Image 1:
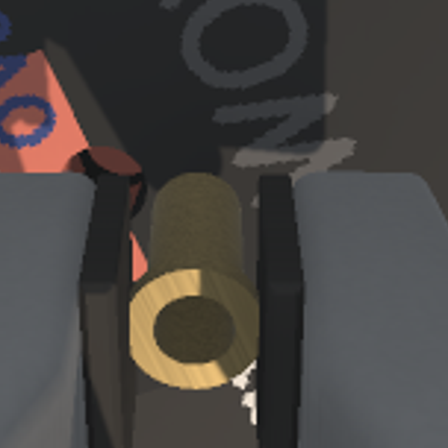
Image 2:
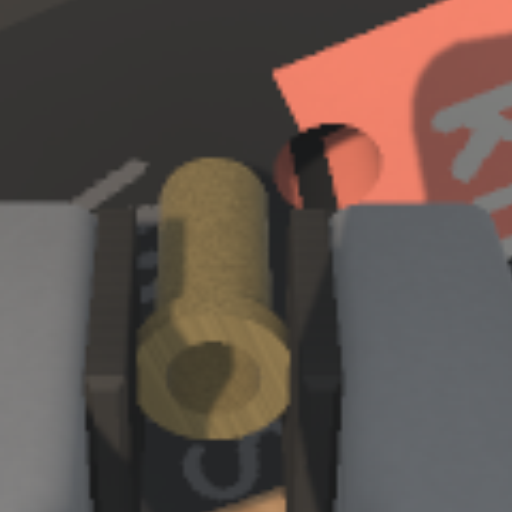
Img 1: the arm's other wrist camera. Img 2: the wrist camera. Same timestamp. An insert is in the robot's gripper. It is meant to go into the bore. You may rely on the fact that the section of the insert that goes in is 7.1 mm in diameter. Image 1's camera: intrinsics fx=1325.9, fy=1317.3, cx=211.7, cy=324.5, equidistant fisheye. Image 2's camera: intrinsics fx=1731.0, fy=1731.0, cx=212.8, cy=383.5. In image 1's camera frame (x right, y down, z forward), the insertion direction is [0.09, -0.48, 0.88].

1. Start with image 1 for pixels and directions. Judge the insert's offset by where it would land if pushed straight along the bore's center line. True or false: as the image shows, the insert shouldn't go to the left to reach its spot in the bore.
False
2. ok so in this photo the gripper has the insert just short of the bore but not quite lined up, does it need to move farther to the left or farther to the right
farther to the left
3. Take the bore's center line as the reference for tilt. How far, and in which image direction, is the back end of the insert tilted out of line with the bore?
6° to the right
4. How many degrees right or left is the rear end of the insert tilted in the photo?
6° right.
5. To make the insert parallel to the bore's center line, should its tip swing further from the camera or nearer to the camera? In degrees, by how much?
Further, 1°
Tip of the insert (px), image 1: [196, 212]
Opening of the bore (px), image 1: [102, 187]
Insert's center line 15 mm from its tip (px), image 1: [194, 307]
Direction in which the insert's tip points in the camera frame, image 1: [0.00, -0.52, 0.85]
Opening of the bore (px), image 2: [328, 168]
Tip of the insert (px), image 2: [213, 203]
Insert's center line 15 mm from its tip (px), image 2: [213, 345]
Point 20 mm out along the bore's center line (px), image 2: [373, 365]
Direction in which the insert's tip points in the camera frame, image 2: [0.00, -0.64, 0.77]
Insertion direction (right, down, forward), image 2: [-0.09, -0.68, 0.73]
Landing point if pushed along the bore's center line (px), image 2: [208, 170]
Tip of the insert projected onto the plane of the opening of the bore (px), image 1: [201, 194]
